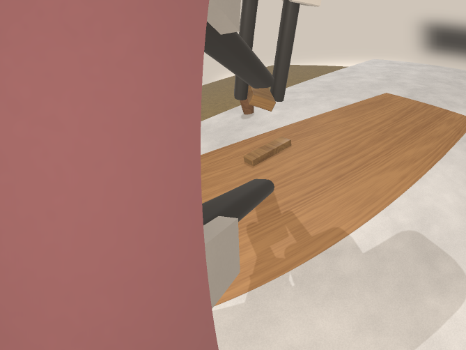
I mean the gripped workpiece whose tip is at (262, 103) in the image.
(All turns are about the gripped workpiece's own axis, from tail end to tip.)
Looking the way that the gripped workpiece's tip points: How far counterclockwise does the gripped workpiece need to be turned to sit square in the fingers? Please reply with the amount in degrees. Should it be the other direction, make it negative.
-17
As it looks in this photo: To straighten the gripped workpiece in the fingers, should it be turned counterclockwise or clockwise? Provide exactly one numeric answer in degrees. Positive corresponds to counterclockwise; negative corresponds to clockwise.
17
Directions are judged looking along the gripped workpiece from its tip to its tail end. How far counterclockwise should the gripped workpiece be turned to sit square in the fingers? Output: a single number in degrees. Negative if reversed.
17
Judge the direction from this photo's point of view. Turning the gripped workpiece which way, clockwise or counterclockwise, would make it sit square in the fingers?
Counterclockwise
